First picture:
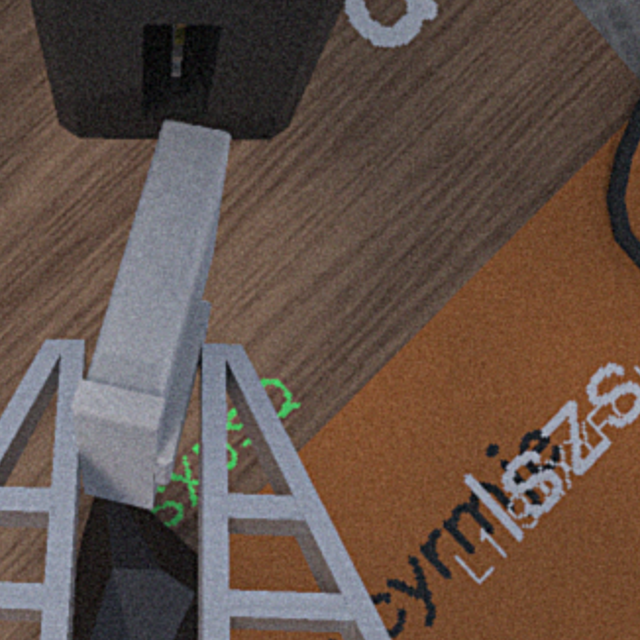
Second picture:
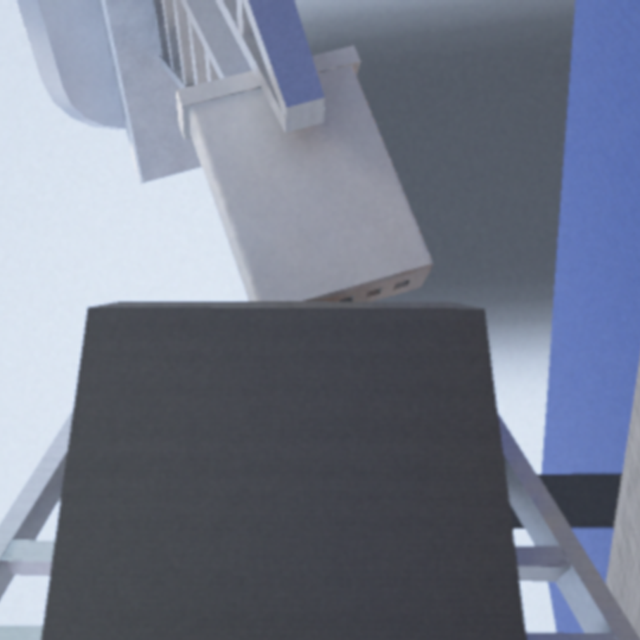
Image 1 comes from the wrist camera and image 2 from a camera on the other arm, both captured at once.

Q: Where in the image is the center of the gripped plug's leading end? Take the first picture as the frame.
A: [191, 191]
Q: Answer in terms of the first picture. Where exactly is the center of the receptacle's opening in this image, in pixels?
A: [177, 77]
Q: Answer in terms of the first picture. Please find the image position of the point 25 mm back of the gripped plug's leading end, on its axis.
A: [119, 452]
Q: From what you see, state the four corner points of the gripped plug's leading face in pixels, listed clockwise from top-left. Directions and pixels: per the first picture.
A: [163, 116], [232, 129], [213, 253], [157, 242]
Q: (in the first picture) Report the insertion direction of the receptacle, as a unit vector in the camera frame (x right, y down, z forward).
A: [0.02, -1.00, 0.08]
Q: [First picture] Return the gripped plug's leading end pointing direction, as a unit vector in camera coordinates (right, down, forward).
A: [0.25, -0.89, 0.39]
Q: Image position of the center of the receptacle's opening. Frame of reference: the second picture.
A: [278, 356]
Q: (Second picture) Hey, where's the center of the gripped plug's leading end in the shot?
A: [346, 300]
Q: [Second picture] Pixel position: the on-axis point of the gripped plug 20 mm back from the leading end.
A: [282, 132]
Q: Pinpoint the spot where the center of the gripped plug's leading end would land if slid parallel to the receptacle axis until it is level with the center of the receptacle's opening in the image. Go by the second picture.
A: [348, 365]
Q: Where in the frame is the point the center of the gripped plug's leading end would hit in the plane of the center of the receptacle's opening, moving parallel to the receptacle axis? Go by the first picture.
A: [192, 108]
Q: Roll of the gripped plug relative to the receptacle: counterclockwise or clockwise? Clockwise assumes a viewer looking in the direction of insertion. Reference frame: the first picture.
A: Counterclockwise
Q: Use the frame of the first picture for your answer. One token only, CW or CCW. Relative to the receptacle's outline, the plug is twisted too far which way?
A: CCW
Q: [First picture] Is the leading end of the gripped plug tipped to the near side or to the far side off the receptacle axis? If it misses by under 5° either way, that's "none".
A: Far side
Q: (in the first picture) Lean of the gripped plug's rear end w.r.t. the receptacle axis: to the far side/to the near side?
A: Near side
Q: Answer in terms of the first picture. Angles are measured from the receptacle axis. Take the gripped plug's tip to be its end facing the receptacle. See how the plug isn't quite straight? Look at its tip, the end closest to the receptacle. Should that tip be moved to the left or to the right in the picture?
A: Left
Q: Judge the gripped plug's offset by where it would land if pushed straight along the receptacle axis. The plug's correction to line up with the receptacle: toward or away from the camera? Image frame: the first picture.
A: Toward
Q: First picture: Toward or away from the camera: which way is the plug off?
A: Away from the camera
